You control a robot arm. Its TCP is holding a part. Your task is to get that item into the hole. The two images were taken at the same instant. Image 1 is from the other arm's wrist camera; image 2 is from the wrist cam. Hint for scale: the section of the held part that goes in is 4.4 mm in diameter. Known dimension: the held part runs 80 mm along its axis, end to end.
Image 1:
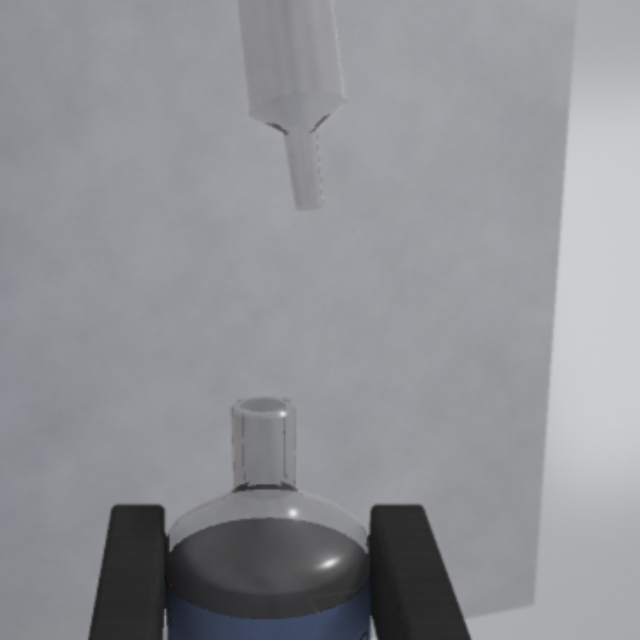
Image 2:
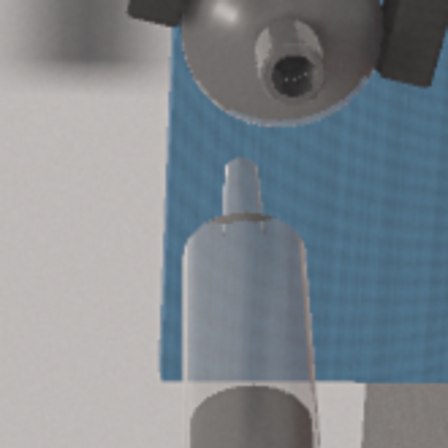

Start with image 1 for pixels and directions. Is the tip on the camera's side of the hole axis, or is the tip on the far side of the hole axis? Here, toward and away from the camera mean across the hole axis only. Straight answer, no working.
far side

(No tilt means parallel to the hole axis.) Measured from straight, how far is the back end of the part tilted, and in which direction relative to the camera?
20.0°, away from the camera

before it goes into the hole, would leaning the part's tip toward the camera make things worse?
yes

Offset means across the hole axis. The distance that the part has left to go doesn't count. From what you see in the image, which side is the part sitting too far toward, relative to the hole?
The right

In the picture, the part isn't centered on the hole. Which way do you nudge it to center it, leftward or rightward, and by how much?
Leftward, 6.4 mm

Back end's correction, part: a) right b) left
a

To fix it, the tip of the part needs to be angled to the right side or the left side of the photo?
It needs to be angled to the left side.

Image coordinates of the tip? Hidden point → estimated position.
(309, 207)

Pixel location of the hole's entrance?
(263, 404)

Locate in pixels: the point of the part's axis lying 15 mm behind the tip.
(295, 95)

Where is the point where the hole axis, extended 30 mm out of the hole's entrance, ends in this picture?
(257, 172)

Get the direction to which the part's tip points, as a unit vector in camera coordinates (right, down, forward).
[0.10, 0.99, -0.14]

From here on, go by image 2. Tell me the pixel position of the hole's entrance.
(293, 76)

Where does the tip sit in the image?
(241, 169)

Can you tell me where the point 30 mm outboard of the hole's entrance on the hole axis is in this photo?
(315, 162)

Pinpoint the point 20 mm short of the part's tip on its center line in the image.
(246, 303)

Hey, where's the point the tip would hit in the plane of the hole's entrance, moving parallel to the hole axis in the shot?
(232, 97)

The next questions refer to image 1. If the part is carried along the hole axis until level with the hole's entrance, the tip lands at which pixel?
(311, 392)
